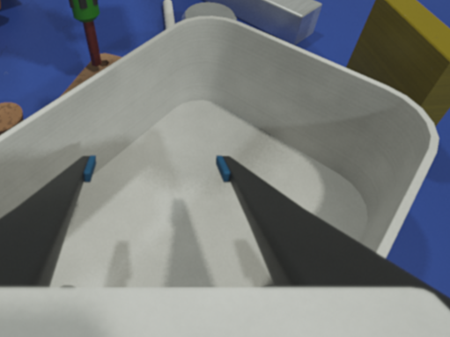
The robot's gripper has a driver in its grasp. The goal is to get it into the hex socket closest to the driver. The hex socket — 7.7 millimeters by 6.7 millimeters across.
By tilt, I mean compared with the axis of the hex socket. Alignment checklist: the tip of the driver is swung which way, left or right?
right

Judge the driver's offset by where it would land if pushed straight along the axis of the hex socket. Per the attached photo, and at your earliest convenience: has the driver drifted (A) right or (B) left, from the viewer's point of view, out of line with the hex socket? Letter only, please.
B

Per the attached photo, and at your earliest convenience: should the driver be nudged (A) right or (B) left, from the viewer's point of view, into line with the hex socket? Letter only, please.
A

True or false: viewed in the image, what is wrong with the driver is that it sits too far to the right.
False

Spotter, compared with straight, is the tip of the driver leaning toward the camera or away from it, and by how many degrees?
Toward the camera, 12°

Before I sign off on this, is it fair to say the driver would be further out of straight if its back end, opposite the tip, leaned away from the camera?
Yes

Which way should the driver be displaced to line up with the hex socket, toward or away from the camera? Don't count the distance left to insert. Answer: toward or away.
away

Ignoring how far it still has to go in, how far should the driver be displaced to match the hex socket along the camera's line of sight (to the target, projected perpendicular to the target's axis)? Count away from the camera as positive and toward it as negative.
+7.4 mm

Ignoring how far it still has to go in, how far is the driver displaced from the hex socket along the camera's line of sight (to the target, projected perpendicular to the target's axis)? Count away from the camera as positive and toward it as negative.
-7.4 mm
